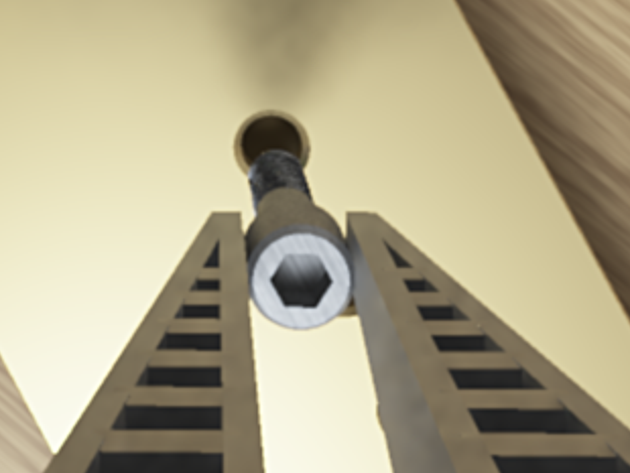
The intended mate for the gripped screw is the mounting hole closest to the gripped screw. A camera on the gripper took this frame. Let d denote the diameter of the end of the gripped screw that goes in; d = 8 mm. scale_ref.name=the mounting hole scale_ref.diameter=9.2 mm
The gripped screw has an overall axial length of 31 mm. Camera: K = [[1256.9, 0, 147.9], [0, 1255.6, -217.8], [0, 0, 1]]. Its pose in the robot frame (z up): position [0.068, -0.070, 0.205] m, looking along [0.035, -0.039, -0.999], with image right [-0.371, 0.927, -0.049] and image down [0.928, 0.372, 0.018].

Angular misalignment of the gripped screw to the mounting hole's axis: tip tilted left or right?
Left
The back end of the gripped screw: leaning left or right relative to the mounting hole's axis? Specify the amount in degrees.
2° right
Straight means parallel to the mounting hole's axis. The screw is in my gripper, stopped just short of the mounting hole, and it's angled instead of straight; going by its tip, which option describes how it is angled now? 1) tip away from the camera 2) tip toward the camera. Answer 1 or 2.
2
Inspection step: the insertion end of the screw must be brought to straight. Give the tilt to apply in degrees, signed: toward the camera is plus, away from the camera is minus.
-3°
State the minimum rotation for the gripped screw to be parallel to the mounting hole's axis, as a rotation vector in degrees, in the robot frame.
[3, -2, 0]
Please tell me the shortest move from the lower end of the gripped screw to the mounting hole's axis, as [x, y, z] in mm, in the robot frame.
[0.0, 0.0, 0.0]
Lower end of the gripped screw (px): (276, 177)
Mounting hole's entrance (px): (271, 148)
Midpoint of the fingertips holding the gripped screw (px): (293, 235)
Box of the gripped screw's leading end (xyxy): [248, 149, 304, 204]
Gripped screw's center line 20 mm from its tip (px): (291, 239)
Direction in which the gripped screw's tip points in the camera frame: [0.01, -0.06, 1.00]
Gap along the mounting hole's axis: 13 mm
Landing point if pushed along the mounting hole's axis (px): (271, 148)
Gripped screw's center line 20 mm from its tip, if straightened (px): (285, 232)
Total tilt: 3°
